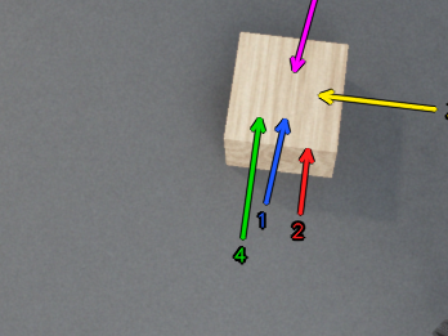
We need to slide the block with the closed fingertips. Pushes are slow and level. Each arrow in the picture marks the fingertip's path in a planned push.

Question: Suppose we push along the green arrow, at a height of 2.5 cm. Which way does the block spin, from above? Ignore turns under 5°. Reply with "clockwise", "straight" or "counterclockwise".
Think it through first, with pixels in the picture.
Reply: The push goes from (242, 237) to (259, 119).
In the picture, it goes mostly up.
The center of mass is at (286, 105). Projected to the push's height, it's at (286, 100).
The push's line passes left of the center of mass.
Pushing up, left of the center of mass, turns it clockwise.
Answer: clockwise
